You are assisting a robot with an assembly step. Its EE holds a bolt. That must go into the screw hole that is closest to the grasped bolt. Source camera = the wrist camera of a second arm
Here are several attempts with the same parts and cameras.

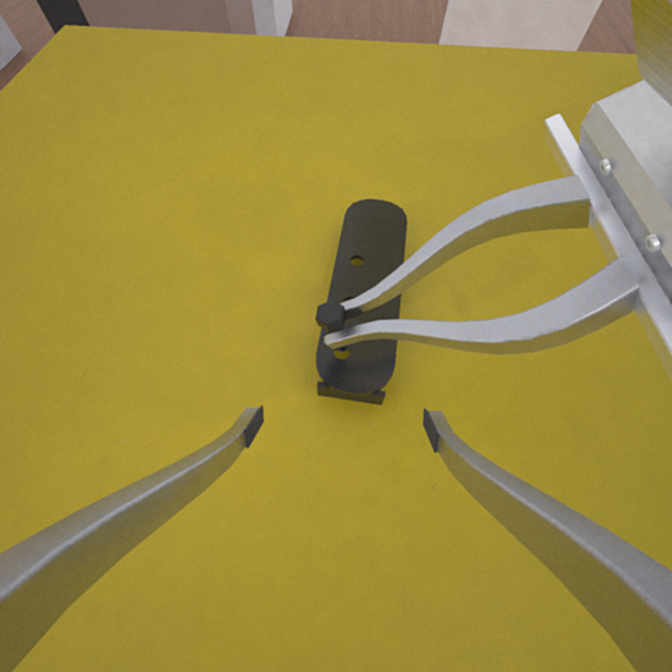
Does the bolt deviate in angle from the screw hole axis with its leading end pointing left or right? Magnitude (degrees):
Right, 11.1°

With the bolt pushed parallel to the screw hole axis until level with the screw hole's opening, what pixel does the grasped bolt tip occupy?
(341, 355)

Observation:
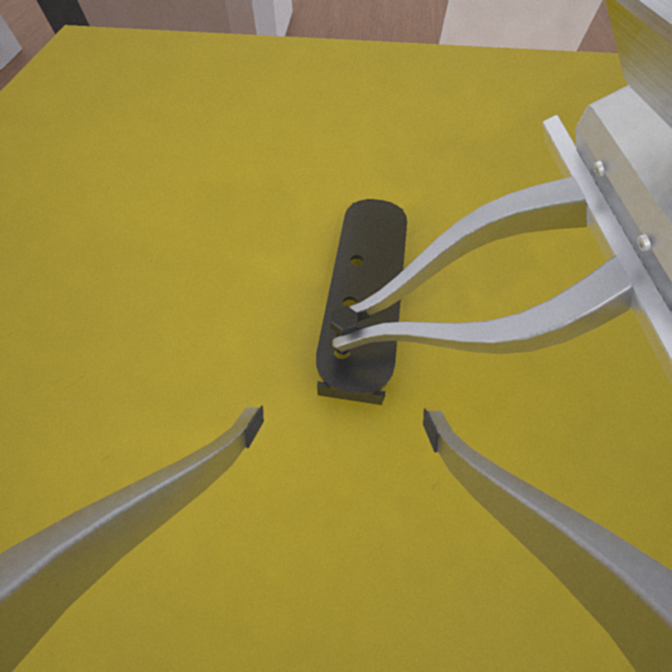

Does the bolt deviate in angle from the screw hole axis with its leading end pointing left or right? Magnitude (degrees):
Right, 0.3°

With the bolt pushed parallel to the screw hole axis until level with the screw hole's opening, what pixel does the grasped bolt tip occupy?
(342, 351)

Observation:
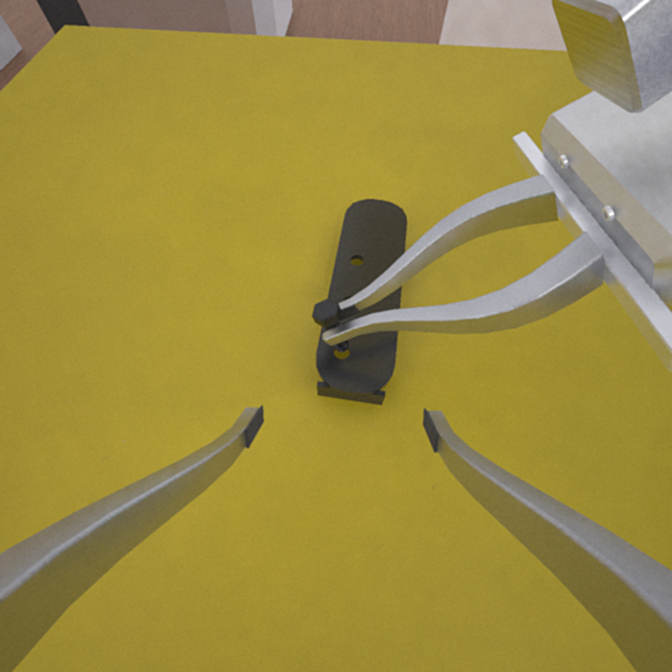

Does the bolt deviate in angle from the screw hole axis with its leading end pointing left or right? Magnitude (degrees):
Right, 16.6°

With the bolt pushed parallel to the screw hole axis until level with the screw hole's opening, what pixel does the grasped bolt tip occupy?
(342, 349)
